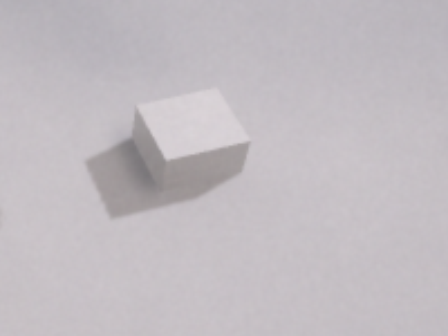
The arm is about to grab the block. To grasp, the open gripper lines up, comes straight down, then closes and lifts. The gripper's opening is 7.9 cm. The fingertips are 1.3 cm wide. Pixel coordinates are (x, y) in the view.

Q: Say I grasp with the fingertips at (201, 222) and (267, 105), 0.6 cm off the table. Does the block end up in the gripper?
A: No.
